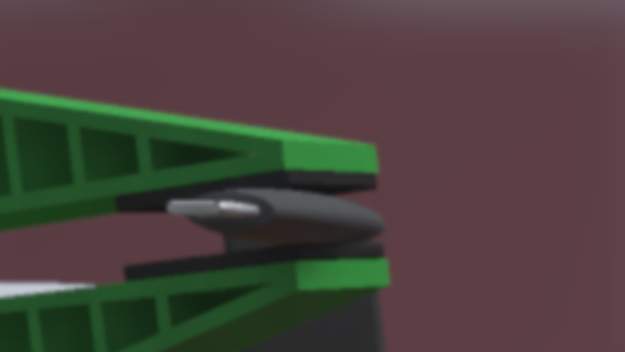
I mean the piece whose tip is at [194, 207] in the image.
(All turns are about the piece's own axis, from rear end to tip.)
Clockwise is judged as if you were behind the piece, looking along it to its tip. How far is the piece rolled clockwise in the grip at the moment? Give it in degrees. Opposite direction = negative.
-6

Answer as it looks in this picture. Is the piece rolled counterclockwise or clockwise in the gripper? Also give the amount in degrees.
Clockwise, 6°

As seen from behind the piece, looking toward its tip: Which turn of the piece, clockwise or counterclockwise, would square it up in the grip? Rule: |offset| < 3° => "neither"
Clockwise

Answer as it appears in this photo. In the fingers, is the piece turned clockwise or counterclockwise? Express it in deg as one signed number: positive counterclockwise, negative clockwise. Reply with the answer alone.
-6
